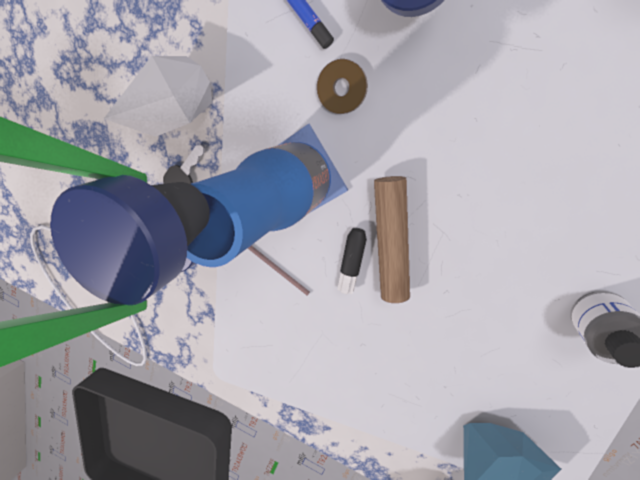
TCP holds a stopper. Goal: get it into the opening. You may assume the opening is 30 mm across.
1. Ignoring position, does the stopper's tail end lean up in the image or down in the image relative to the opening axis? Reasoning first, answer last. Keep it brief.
Leading end at (186, 208)
30 mm back along its center line: (133, 234)
If it were straight, that would be at (132, 230)
The difference has a component of 3.9 px down in the image
At about 3.0 px/mm, that's 3.9 / 3.0 = 1.3 mm
Its tail end leans asin(1.3 / 30) = 2° that way, so its leading end points up in the image
=> Down
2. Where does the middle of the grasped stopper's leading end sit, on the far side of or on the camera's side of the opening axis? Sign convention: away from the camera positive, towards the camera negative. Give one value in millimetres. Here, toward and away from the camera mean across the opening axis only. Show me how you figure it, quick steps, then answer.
Leading end at (186, 208), opening at (203, 227)
Gap along the axis ≈ 1.8 mm
Pushed straight in, it lands at (188, 207)
Its miss has a component of 3.3 px away from the camera
Scale that way ≈ 1.92 px/mm
Offset = 3.3 / 1.92 = 1.7 mm
=> +1.7
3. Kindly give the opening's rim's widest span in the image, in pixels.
72 px
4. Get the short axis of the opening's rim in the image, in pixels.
57 px
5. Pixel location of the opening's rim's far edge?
(177, 238)
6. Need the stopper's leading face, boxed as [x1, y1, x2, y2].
[163, 182, 209, 233]
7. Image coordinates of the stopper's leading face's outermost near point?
(205, 198)
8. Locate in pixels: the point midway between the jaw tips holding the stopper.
(139, 241)
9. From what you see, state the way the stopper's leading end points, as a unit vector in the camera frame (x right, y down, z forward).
[0.30, -0.38, 0.88]
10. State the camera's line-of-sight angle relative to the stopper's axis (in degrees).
41°
